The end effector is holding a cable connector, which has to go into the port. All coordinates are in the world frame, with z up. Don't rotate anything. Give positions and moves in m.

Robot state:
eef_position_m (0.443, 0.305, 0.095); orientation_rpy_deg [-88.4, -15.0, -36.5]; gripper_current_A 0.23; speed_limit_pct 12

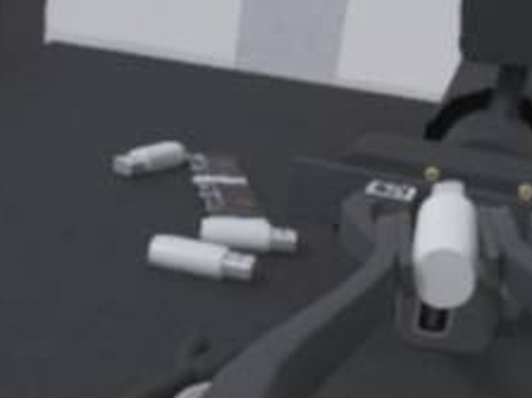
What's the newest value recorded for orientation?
[-88.4, -15.0, -36.5]
